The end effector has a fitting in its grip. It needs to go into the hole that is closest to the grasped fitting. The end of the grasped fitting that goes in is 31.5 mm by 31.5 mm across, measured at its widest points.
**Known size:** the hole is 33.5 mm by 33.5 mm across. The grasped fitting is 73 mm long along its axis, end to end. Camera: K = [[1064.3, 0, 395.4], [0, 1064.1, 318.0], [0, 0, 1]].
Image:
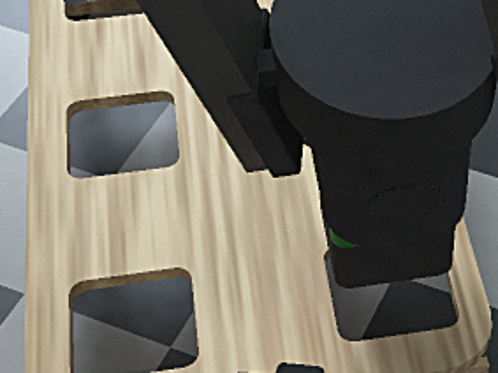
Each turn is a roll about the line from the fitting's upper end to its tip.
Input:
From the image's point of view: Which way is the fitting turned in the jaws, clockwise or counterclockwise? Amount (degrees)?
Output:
14° counterclockwise

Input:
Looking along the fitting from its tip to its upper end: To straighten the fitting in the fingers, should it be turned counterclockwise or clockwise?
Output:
counterclockwise

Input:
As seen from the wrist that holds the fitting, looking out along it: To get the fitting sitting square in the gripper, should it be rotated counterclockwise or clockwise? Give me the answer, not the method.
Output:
clockwise

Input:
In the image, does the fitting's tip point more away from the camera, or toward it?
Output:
away

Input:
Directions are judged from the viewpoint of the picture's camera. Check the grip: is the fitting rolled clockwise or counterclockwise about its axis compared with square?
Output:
counterclockwise
